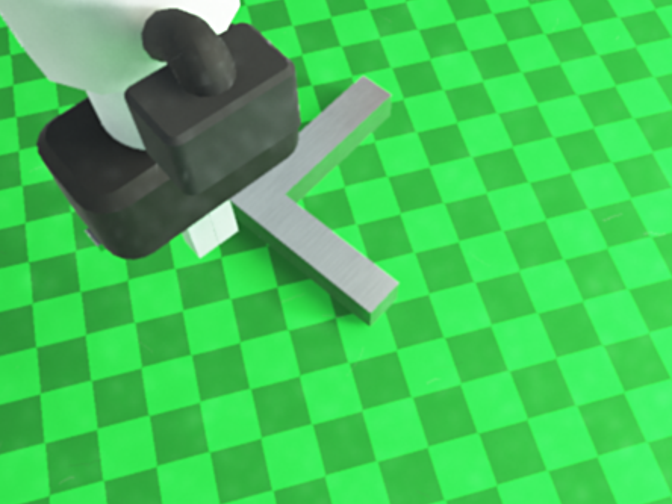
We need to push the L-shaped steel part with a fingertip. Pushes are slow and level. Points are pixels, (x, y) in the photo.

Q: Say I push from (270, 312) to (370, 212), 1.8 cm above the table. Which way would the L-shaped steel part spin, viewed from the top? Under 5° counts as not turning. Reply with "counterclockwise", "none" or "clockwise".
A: counterclockwise
